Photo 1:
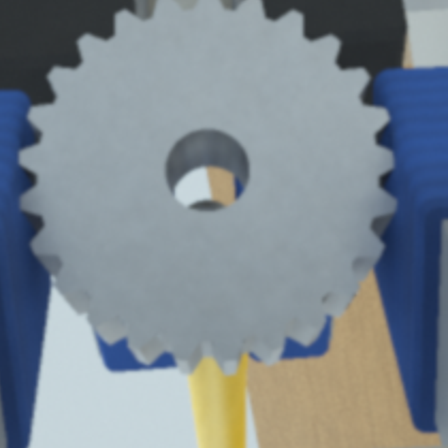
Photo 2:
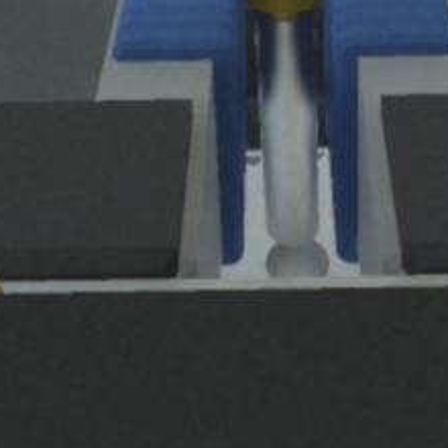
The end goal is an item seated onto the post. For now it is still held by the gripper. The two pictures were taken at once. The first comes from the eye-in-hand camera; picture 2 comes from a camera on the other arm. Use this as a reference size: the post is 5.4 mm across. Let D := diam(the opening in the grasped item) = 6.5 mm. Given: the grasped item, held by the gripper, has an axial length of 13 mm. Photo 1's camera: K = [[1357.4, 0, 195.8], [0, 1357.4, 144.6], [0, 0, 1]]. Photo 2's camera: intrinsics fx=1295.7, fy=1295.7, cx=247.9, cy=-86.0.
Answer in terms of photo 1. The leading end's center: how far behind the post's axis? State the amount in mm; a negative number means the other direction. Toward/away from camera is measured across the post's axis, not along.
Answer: 0.2
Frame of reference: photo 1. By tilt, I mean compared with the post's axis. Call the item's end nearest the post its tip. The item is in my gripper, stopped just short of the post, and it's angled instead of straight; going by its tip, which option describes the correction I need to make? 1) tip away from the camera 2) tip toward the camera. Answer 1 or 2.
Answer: 2
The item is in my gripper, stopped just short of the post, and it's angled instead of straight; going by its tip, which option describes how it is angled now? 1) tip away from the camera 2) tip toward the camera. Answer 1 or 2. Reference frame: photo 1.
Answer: 1
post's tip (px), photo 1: (206, 223)
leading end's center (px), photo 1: (209, 203)
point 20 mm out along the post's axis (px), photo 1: (200, 129)
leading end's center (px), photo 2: (297, 263)
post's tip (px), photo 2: (292, 233)
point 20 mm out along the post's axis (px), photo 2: (297, 362)
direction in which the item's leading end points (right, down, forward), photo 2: [-0.04, -0.74, -0.68]
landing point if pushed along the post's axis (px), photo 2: (296, 235)
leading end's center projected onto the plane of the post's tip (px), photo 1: (210, 220)
